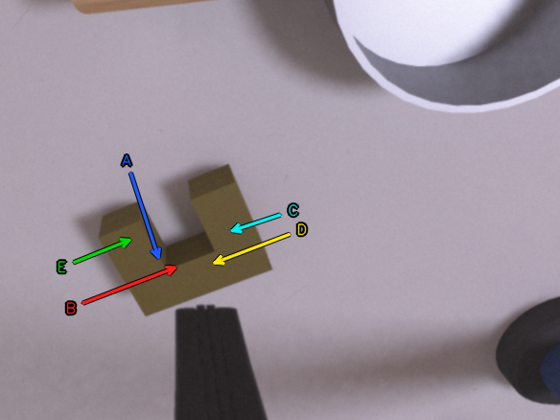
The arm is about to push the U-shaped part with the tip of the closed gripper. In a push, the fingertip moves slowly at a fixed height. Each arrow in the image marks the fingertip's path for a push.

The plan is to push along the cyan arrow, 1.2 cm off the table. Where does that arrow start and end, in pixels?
From (279, 214) to (232, 230)

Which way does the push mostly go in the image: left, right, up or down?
left

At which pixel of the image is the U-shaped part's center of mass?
(188, 246)

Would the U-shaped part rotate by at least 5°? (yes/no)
no
